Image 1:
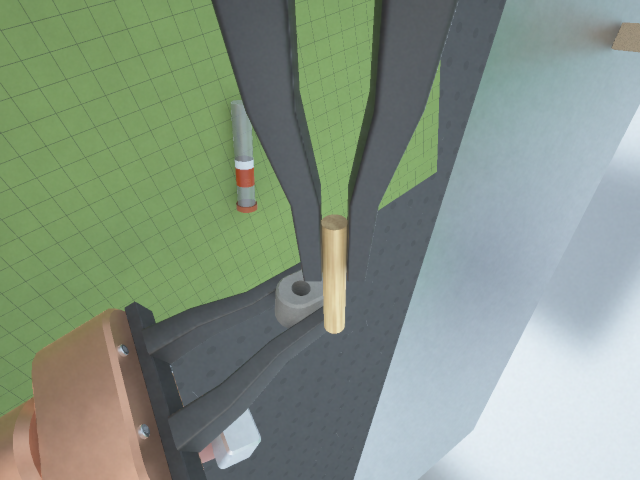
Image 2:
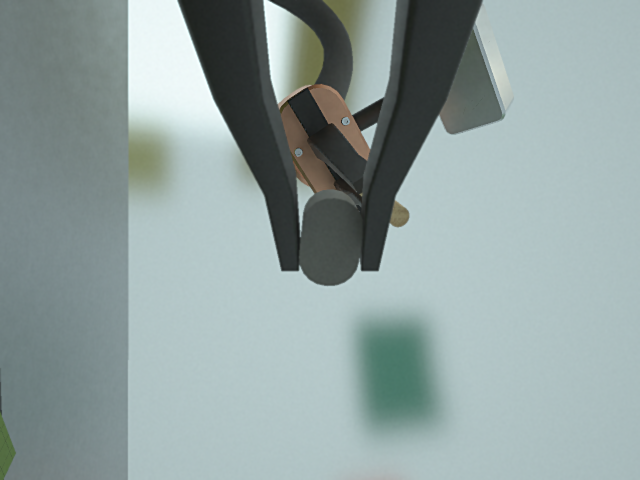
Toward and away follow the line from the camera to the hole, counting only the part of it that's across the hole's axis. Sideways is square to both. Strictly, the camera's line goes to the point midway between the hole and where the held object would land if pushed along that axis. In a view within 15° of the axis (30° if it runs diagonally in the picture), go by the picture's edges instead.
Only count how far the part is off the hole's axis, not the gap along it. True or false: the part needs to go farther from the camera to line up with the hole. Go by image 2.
False

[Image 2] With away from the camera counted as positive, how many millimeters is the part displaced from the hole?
12.6 mm

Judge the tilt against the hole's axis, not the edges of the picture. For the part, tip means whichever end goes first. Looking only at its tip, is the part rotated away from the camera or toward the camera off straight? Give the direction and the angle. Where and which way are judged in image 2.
Away from the camera, 8.3°

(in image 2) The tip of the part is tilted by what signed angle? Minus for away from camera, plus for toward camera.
-8.3°

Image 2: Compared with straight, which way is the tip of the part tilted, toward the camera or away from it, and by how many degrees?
Away from the camera, 8.3°

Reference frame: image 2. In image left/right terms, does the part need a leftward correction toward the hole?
Yes
